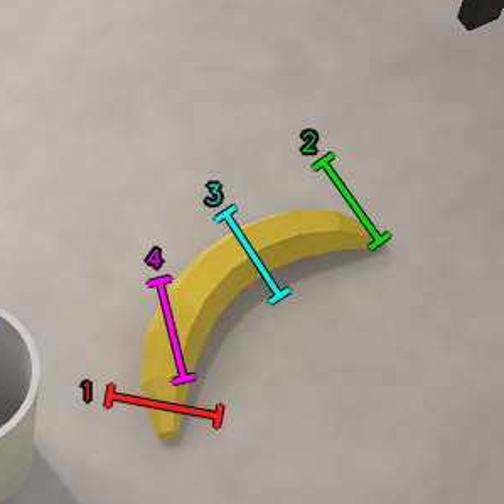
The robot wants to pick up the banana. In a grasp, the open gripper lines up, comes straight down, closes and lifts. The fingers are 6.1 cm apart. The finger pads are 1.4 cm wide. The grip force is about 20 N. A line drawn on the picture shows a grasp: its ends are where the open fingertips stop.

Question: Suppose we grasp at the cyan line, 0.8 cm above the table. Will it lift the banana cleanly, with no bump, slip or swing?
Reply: Yes.
